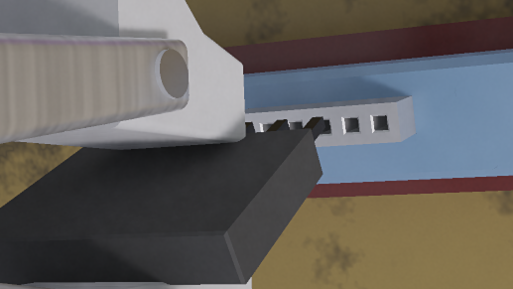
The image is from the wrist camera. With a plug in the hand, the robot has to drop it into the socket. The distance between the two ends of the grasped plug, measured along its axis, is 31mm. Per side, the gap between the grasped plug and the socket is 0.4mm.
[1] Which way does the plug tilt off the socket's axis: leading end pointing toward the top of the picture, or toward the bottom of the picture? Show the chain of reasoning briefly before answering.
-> Leading end at (232, 128)
30 mm back along its center line: (101, 255)
If it were straight, that would be at (72, 178)
The difference has a component of 83.3 px toward the bottom of the picture
At about 10.24 px/mm, that's 83.3 / 10.24 = 8.1 mm
Its tail end leans asin(8.1 / 30) = 16° that way, so its leading end points toward the top of the picture
Answer: Up

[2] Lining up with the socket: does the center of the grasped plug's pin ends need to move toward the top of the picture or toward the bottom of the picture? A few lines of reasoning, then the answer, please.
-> Leading end at (232, 128), socket at (309, 128)
Gap along the axis ≈ 25.3 mm
Pushed straight in, it lands at (310, 104)
Its miss has a component of 22.1 px toward the top of the picture
Scale that way ≈ 6.03 px/mm
Offset = 22.1 / 6.03 = 3.7 mm
Answer: Down

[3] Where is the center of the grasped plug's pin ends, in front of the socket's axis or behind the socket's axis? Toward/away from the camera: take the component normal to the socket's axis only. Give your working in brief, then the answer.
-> Leading end at (232, 128), socket at (309, 128)
Gap along the axis ≈ 25.3 mm
Pushed straight in, it lands at (310, 104)
Its miss has a component of 9.0 px toward the viewer
Scale that way ≈ 5.39 px/mm
Offset = 9.0 / 5.39 = 1.7 mm
Answer: In front
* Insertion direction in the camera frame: [0.27, -0.25, 0.93]
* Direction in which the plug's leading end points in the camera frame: [0.22, -0.50, 0.84]
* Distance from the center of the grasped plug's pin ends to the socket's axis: 4.0 mm
